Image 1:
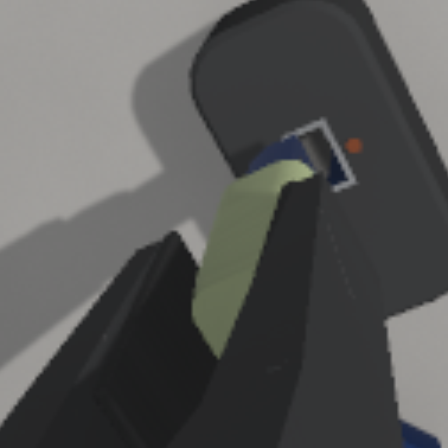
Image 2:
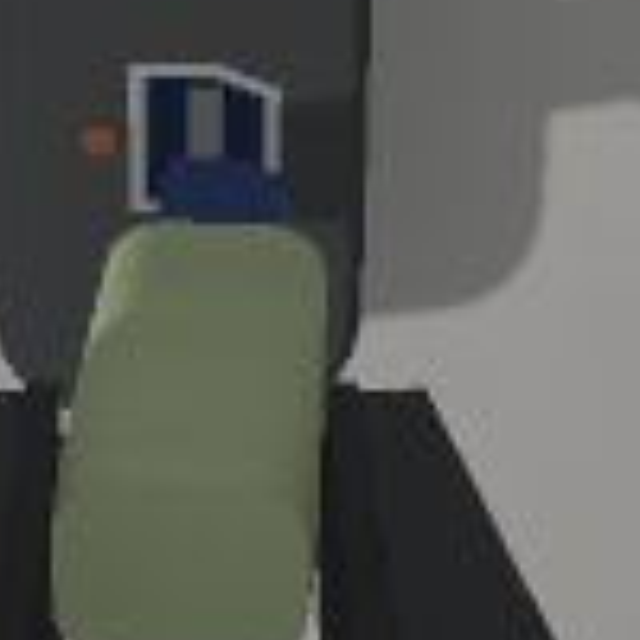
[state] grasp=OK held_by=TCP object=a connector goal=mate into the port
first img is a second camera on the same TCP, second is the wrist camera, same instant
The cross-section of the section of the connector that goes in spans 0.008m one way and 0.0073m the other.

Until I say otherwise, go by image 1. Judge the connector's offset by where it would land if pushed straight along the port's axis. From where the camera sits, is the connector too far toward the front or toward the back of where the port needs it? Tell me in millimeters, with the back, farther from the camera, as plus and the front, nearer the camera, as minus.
-1 mm
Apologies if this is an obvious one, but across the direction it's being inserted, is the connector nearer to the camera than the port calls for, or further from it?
nearer
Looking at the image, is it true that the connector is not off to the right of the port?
Yes
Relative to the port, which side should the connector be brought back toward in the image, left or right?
Right
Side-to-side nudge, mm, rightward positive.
3 mm
